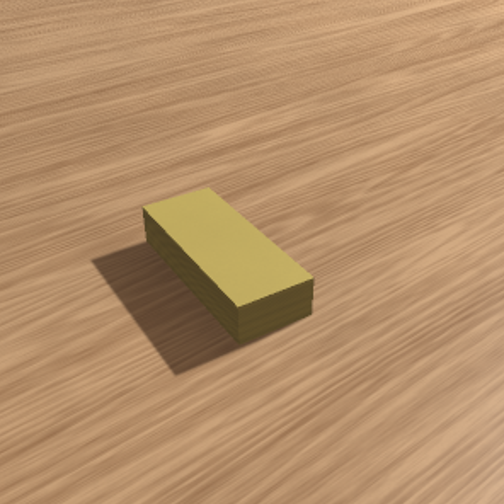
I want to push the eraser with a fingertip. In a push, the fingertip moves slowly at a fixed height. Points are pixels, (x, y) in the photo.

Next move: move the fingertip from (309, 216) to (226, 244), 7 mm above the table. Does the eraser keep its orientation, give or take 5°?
No
